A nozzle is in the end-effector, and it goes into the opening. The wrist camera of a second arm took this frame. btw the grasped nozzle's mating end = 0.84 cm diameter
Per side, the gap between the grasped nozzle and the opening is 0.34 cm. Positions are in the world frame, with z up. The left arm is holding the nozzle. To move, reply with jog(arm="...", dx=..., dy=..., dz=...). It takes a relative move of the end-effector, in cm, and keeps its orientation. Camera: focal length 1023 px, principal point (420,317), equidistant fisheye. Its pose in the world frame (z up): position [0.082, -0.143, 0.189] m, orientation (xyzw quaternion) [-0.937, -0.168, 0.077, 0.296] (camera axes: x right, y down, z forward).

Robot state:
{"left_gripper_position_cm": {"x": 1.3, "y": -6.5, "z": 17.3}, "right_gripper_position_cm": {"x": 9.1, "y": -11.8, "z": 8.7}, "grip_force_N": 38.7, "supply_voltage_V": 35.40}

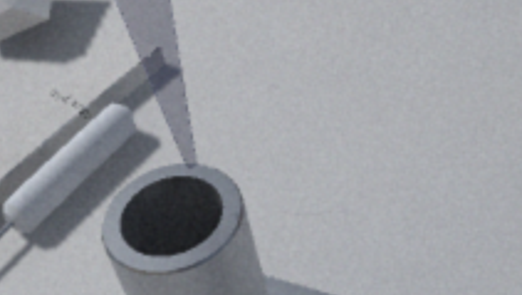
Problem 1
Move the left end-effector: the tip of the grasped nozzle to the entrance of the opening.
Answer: jog(arm="left", dx=-0.2, dy=-0.5, dz=-0.6)
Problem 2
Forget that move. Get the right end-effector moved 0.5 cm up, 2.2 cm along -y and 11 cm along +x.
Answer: jog(arm="right", dx=11.0, dy=-2.2, dz=0.5)
